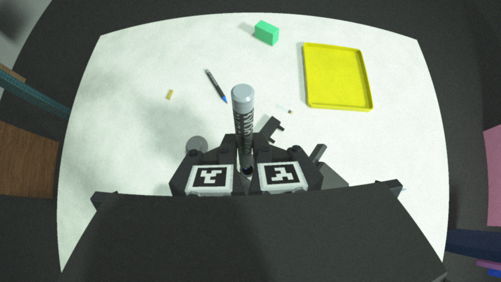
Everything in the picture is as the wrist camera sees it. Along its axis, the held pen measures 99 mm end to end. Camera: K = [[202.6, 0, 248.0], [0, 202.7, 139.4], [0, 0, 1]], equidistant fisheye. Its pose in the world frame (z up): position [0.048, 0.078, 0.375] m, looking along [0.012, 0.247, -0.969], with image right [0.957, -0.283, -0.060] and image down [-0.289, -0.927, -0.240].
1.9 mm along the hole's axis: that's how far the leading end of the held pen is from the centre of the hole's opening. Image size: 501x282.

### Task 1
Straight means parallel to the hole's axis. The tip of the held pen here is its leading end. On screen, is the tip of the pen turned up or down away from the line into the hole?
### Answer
down

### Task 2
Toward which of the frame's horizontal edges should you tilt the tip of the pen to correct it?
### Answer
Toward the top edge

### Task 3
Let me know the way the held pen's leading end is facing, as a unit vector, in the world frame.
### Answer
[-0.11, -0.16, -0.98]

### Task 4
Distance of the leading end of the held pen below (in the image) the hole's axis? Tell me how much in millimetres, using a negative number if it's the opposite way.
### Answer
-0.5

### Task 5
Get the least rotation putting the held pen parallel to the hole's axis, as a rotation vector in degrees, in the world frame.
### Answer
[16, -4, -1]

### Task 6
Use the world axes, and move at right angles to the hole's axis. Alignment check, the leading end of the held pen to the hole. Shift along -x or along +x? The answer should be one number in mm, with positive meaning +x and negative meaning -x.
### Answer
1.4

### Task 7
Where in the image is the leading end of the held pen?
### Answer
[245, 169]

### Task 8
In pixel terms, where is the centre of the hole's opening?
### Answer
[247, 169]

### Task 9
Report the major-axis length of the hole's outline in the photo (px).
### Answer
11

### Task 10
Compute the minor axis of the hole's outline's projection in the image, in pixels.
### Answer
11

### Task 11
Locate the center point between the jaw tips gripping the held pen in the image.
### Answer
[244, 140]

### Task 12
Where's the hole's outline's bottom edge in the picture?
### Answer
[247, 175]

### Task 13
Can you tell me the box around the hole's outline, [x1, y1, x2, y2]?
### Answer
[241, 163, 253, 175]

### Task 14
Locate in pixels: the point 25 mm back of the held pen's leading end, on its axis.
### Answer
[245, 158]

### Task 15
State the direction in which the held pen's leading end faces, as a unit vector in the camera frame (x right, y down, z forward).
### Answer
[0.00, 0.42, 0.91]

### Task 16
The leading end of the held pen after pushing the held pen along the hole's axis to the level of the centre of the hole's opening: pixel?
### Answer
[245, 169]

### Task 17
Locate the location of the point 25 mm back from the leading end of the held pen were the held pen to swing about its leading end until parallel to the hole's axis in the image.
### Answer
[245, 169]
